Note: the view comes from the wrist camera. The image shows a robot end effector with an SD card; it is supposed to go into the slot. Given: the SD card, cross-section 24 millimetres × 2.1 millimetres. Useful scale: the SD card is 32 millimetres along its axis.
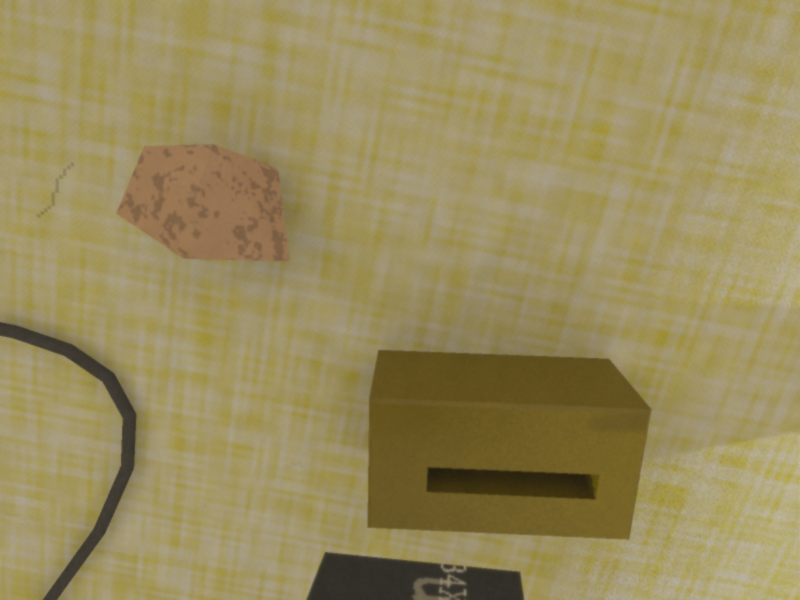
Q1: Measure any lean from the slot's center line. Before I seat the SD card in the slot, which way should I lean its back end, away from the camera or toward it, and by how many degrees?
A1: Away from the camera, by 7 degrees.

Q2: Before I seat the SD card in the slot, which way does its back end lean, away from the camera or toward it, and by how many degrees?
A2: Toward the camera, by 7 degrees.

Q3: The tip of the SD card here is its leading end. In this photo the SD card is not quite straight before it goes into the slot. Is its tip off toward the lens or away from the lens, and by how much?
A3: Away from the lens, 7°

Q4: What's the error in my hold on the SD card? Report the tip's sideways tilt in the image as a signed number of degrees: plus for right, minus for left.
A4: 4°

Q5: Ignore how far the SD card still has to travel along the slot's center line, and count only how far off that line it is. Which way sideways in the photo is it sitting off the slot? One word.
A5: left

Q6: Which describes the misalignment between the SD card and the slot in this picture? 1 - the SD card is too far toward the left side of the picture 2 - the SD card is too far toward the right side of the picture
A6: 1

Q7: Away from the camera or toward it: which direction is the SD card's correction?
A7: Away from the camera.

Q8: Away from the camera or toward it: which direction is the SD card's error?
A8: Toward the camera.
